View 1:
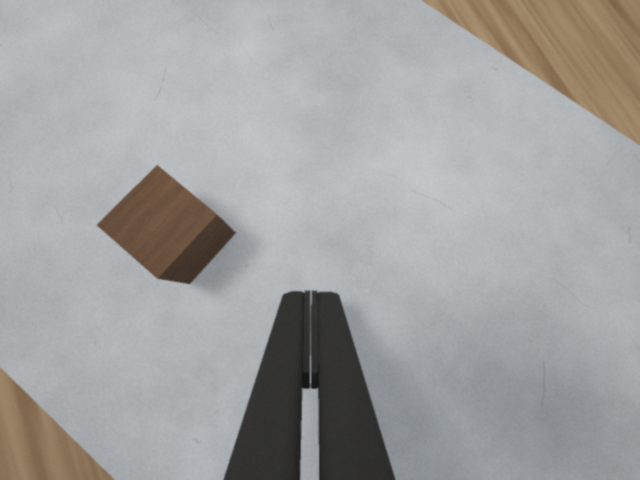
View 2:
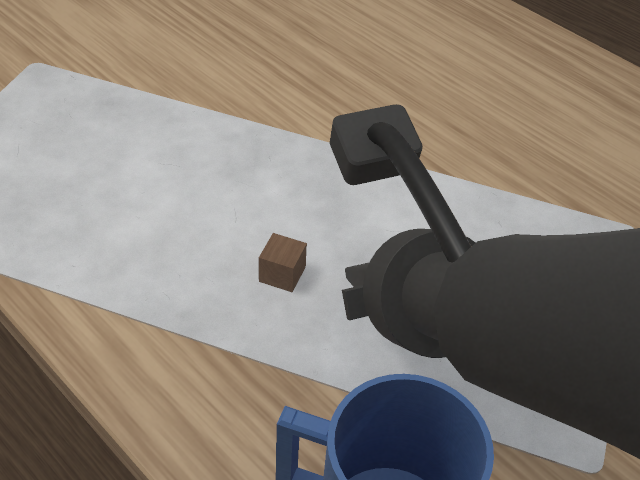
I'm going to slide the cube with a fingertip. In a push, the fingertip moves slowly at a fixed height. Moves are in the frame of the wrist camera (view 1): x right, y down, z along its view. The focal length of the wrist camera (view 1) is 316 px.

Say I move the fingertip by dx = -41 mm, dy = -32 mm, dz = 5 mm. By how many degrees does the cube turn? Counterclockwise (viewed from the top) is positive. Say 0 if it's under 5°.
34
